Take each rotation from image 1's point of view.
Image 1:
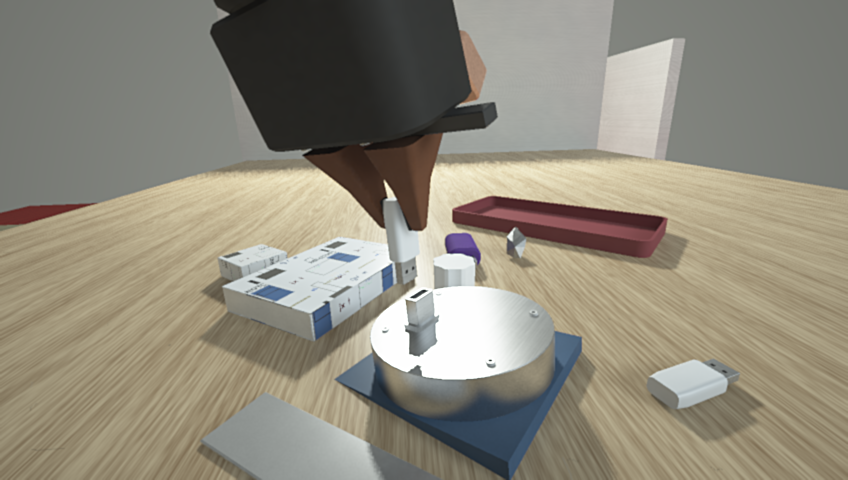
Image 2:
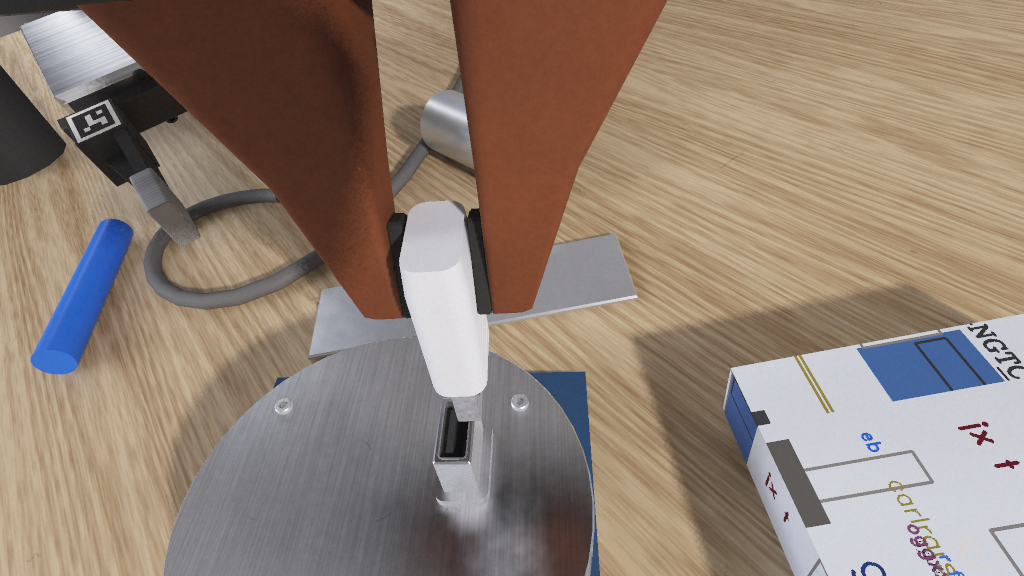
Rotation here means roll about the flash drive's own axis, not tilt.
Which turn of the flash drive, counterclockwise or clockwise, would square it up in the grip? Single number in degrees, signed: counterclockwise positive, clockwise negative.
0.0

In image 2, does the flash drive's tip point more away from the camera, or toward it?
Away
